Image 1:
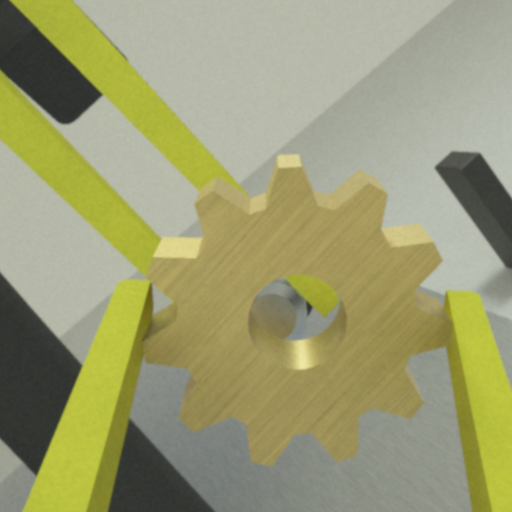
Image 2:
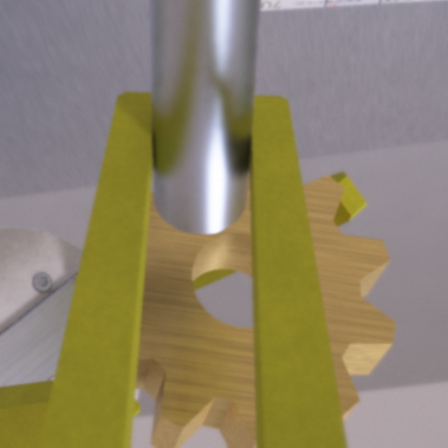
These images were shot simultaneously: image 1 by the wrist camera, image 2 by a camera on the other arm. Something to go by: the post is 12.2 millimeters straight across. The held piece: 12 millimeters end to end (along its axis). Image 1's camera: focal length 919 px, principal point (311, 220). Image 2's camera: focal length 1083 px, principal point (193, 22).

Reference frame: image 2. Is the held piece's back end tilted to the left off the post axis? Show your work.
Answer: Leading end at (241, 279)
10 mm back along its center line: (230, 306)
If it were straight, that would be at (239, 318)
The difference has a component of 9.4 px to the left
At about 6.79 px/mm, that's 9.4 / 6.79 = 1.4 mm
Its back end leans asin(1.4 / 10) = 8° that way, so its leading end points to the right
Answer: yes
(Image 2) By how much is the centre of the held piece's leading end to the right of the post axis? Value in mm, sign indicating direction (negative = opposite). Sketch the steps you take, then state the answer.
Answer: Leading end at (241, 279), post at (200, 205)
Gap along the axis ≈ 15.7 mm
Pushed straight on, it lands at (247, 209)
Its miss has a component of 47.0 px to the right
Scale that way ≈ 7.63 px/mm
Offset = 47.0 / 7.63 = 6.2 mm
Answer: 6.2
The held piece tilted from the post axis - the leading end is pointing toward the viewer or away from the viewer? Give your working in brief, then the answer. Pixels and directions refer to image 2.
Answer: Leading end at (241, 279)
10 mm back along its center line: (230, 306)
If it were straight, that would be at (239, 318)
The difference has a component of 10.3 px away from the viewer
At about 5.89 px/mm, that's 10.3 / 5.89 = 1.7 mm
Its back end leans asin(1.7 / 10) = 10° that way, so its leading end points toward the viewer
Answer: toward
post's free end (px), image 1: (272, 318)
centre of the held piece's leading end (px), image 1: (295, 297)
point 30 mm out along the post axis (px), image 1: (266, 338)
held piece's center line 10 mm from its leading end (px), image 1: (297, 317)
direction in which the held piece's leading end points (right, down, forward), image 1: [-0.05, -0.21, 0.98]
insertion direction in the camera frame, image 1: [-0.01, 0.01, 1.00]
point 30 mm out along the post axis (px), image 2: (196, 330)
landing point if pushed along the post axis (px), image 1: (295, 291)
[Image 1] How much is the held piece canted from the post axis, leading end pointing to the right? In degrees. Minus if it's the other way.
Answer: -2
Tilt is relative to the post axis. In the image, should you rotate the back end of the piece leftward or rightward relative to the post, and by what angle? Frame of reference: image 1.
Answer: Leftward, 2°
